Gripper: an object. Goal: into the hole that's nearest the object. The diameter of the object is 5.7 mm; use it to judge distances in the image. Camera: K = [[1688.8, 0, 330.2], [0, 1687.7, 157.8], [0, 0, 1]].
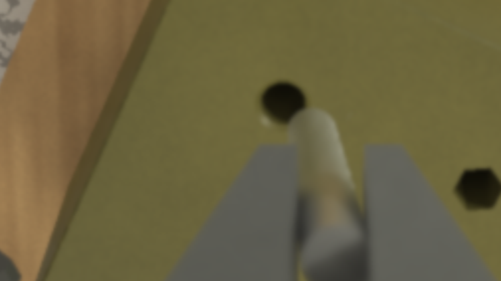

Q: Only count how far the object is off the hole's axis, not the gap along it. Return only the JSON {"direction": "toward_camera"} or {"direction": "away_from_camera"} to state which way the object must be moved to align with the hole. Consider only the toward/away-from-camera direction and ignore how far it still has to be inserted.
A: {"direction": "away_from_camera"}
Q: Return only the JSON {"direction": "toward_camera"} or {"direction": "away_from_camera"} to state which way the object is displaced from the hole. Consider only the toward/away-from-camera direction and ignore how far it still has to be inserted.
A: {"direction": "toward_camera"}
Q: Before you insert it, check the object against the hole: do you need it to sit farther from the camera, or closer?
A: Farther
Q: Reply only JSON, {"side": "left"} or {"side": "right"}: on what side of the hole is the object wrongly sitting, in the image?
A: {"side": "right"}
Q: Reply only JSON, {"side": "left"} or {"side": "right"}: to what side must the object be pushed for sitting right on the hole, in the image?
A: {"side": "left"}
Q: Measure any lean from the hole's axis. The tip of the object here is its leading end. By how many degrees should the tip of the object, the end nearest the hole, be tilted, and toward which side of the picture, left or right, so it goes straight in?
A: 1.6° to the right
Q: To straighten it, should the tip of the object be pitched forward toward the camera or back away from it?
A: The tip should be pitched forward toward the camera.
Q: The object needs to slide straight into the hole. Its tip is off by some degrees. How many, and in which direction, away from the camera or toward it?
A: 14.1 degrees, away from the camera.
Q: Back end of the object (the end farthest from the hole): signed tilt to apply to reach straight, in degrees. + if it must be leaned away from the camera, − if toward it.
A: 14.1°
